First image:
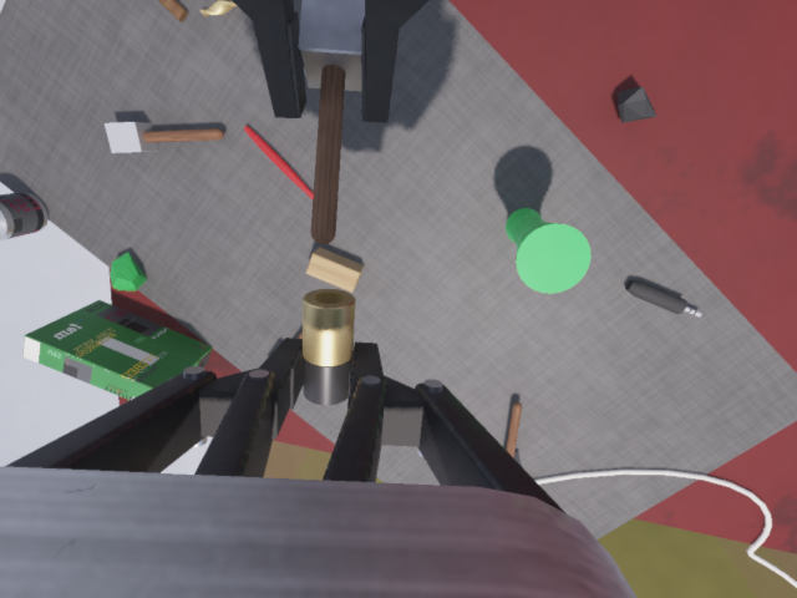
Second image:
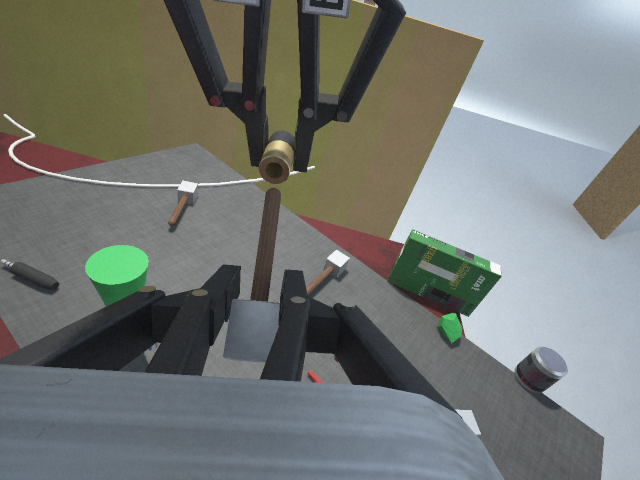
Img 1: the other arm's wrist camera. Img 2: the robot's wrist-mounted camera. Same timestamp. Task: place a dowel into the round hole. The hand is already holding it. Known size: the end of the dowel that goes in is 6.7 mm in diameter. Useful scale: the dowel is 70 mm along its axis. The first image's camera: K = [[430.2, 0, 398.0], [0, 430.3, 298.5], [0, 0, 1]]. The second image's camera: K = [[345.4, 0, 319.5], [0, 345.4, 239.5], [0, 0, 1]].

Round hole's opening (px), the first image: (329, 297)
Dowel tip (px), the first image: (322, 243)
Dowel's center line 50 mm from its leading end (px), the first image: (333, 73)
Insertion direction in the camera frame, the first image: [-0.08, 0.92, 0.38]
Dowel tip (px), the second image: (274, 188)
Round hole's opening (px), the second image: (274, 170)
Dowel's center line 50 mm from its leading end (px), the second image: (258, 304)
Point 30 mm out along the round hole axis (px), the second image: (263, 205)
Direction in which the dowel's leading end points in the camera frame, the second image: [0.07, -0.93, 0.37]
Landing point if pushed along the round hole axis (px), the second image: (279, 172)
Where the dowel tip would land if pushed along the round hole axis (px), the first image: (321, 296)
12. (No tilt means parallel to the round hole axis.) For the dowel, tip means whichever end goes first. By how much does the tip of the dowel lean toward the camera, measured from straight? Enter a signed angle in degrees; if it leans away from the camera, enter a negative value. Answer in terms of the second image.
29°
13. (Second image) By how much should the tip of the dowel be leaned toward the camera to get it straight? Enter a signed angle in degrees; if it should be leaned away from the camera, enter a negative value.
-29°
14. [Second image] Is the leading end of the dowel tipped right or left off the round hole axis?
Left
